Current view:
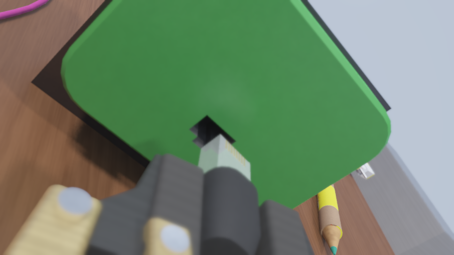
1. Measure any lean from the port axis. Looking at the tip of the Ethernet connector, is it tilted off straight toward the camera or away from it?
Away
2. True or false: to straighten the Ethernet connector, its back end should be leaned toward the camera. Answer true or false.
false
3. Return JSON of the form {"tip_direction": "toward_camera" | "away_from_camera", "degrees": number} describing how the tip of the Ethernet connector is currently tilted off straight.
{"tip_direction": "away_from_camera", "degrees": 3}
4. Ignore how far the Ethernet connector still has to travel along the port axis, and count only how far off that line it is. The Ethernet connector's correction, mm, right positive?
-3.5 mm
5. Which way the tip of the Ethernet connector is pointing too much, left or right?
It points too much to the right.
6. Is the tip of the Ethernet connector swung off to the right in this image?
Yes.
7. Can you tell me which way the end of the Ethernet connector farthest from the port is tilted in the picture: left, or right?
Left
